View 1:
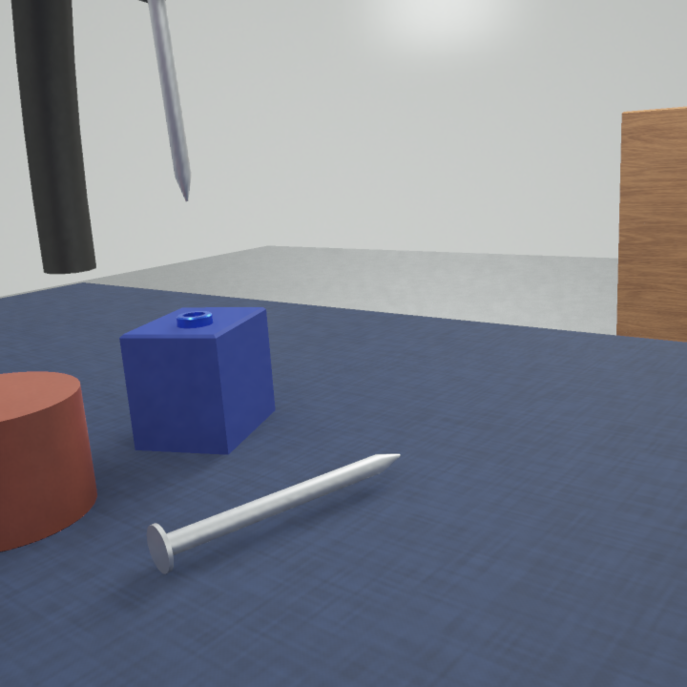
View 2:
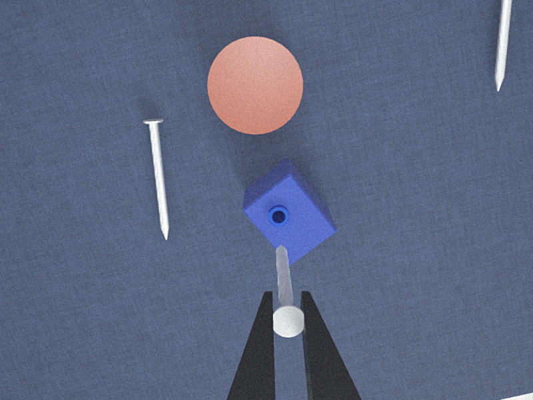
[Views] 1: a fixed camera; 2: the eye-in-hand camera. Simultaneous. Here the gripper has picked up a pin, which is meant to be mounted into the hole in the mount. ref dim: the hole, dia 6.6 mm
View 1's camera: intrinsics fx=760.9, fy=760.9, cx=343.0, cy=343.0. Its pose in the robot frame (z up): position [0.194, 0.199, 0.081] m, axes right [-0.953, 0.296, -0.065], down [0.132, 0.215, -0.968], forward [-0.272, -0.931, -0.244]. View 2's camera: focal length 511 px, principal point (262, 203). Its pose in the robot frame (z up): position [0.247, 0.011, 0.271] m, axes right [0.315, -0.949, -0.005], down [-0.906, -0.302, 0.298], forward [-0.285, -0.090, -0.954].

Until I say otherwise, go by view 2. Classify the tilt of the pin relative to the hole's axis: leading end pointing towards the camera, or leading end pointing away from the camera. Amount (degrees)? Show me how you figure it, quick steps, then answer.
If it were straight, the pin would be seen about 22° from end-on
It's seen about 20° from end-on
Its tail end leans 22 - 20 = 2° towards the camera, so its leading end points away from the camera
Answer: Away, 2 degrees
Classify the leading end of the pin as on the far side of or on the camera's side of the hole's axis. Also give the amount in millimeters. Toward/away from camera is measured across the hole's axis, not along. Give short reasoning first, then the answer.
View 2: leading end at (280, 245), hole at (278, 217)
View 1: leading end at (187, 201), hole at (194, 314)
Let g be the gap along the axis, d the offset away from view 2's camera, and s the offset to the right in view 2
s ≈ -0.1 mm
In view 2 it looks 12.2 mm out along the axis: 0.32 g + 0.95 d = 12.2
In view 1 it looks 31.7 mm out along the axis: 0.98 g + 0.09 d + 0.17 s = 31.7
Solving: g = 32.2 mm, d = 2.0 mm
Answer: Far side, 2.0 mm
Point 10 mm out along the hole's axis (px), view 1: (190, 280)
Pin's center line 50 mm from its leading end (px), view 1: (158, 10)
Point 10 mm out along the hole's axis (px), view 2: (279, 224)
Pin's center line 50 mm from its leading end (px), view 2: (286, 297)
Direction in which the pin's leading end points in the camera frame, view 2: [0.00, -0.26, 0.97]
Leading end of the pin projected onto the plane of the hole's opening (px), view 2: (278, 220)
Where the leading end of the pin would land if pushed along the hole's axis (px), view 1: (199, 313)
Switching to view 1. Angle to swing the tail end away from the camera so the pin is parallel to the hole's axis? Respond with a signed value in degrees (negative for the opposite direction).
1
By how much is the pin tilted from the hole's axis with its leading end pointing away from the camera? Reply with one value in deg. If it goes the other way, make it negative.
1
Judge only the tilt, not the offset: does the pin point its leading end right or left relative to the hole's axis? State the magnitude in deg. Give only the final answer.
Right, 2 degrees
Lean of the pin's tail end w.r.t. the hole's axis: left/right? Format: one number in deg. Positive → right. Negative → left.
-2
